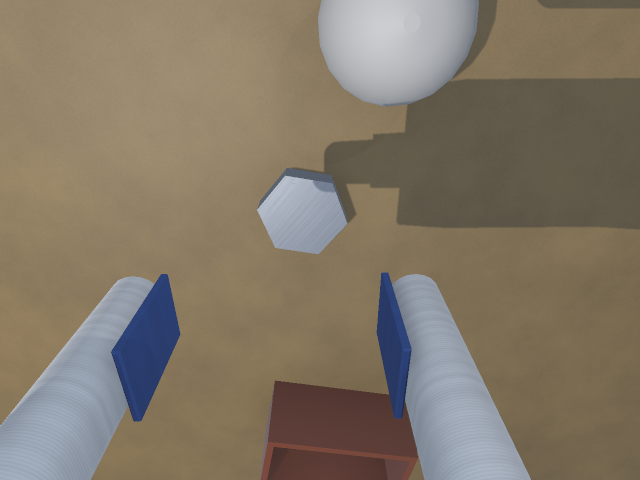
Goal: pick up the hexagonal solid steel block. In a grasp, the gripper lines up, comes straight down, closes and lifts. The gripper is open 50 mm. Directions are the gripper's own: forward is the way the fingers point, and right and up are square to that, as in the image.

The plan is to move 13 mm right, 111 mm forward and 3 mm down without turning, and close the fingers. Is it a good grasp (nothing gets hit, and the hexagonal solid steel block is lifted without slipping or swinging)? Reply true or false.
false

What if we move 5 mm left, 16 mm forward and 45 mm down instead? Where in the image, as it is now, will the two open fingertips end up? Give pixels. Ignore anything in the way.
(197, 386) and (347, 384)

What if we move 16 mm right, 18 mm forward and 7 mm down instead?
(253, 286) and (423, 284)

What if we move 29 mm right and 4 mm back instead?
(293, 314) and (504, 312)

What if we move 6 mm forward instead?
(182, 290) and (375, 289)
